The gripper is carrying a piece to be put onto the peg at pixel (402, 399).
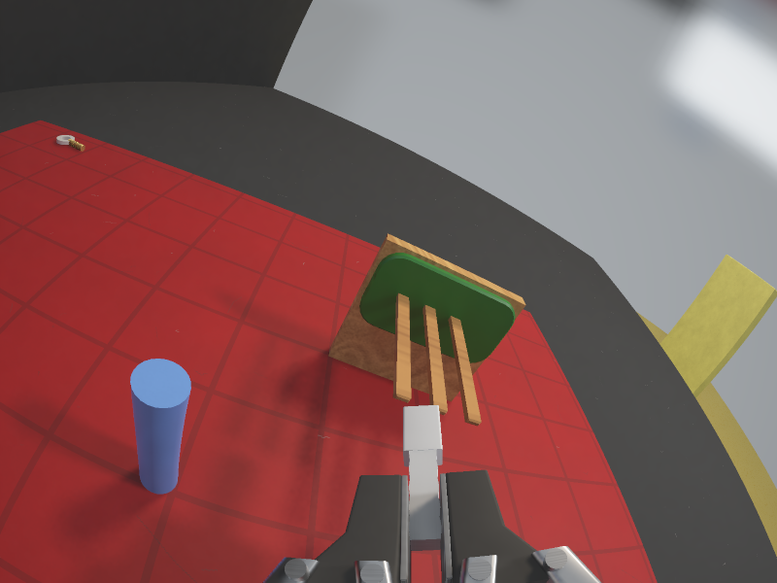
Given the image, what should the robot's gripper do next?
Twist the piece 30° clockwise, as seen from its back end. Move the piece 5.9 mm left and 2.2 mm closer to the camera. Then slide it straight on.
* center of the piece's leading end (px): (421, 413)
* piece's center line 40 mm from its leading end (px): (425, 529)
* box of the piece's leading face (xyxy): [403, 404, 438, 422]
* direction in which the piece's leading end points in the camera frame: [0.03, -0.50, 0.87]
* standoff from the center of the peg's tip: 4.4 mm
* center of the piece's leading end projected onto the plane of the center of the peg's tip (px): (420, 403)
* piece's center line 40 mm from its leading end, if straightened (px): (425, 529)
